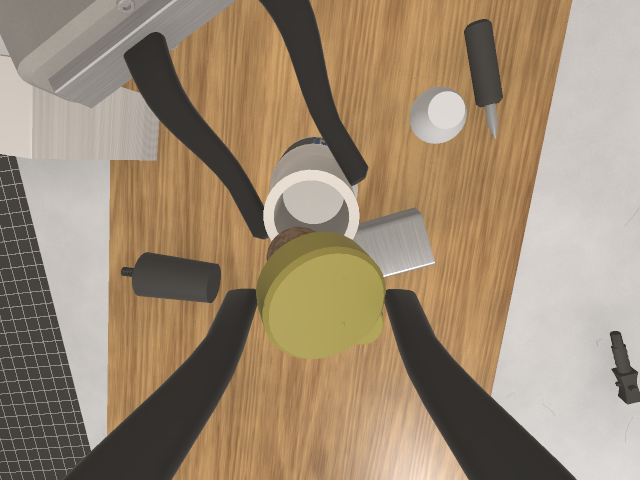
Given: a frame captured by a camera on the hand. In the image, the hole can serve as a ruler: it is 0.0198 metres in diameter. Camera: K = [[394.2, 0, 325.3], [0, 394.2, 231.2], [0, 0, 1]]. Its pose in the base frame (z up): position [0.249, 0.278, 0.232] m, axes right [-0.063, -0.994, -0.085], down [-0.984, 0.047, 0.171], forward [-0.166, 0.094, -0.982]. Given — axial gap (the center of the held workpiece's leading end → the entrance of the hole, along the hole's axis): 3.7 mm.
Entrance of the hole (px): x=311, y=217
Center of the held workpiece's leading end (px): x=296, y=254
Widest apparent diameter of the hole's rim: 75 px
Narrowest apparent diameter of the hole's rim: 72 px
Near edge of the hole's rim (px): x=316, y=180
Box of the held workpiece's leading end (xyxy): [266, 226, 324, 280]
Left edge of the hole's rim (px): x=273, y=212
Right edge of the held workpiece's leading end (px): x=324, y=253
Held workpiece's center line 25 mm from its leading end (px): x=327, y=306
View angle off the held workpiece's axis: 30°
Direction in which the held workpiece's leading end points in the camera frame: [-0.32, -0.38, 0.87]
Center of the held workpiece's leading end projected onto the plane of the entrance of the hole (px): x=297, y=248
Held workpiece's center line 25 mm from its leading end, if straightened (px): x=288, y=302
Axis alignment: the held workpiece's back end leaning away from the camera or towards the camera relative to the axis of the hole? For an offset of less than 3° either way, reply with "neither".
neither
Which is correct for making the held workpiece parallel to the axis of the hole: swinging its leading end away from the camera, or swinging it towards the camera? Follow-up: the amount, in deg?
Away, 2°
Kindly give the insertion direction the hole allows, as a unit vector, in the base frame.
[0.17, 0.08, -0.98]
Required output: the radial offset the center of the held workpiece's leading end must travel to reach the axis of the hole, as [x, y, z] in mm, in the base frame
[8.4, -4.6, 1.0]
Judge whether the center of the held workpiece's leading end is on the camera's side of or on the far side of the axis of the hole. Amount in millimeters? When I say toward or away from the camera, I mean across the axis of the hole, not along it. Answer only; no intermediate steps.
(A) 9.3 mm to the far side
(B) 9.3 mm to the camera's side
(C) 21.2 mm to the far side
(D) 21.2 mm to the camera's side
A
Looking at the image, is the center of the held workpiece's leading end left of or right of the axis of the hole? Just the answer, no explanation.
Left
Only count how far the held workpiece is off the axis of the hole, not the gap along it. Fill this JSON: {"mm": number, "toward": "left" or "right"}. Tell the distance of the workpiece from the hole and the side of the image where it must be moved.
{"mm": 2.7, "toward": "right"}
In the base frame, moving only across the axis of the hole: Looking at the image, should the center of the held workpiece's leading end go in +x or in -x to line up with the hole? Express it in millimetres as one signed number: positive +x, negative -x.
+8.4
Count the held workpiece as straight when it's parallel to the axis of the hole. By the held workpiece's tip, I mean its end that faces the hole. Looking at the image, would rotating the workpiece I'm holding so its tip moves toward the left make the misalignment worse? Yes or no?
Yes
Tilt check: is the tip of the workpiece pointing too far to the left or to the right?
left
